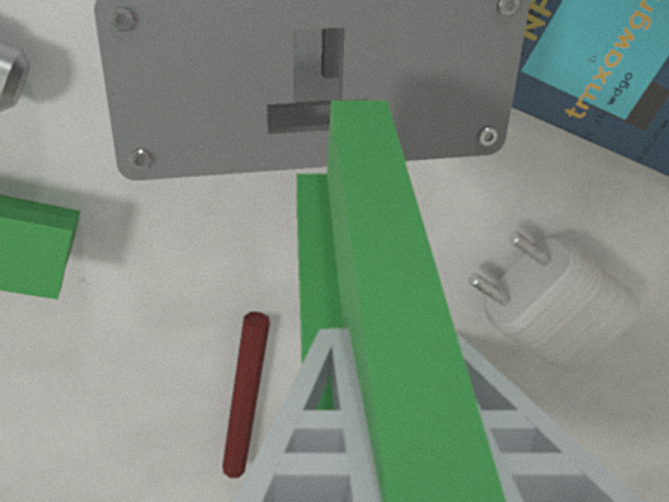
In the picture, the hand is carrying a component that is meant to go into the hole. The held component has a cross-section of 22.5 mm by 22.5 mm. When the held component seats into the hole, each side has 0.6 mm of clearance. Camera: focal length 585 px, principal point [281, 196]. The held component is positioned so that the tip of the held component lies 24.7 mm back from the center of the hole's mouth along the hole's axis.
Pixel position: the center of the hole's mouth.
[318, 81]
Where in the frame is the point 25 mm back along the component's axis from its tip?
[369, 237]
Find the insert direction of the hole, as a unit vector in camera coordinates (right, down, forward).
[-0.15, -0.44, 0.88]
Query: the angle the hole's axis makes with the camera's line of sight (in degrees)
20
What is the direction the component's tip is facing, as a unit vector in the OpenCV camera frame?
[0.00, -0.61, 0.79]
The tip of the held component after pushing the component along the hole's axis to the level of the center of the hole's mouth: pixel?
[326, 111]
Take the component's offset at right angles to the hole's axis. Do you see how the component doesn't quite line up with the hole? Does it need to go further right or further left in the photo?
It needs to go further left.
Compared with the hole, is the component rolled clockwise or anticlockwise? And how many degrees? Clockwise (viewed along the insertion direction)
0°
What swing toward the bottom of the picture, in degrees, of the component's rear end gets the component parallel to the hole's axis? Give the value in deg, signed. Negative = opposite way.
-11
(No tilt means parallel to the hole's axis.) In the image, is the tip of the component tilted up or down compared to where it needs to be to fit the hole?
up
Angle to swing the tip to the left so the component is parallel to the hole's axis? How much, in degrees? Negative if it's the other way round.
9
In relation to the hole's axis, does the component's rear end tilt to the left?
yes
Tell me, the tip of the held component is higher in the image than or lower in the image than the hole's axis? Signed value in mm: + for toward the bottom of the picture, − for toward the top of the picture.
7.2
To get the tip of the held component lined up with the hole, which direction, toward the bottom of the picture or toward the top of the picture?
up
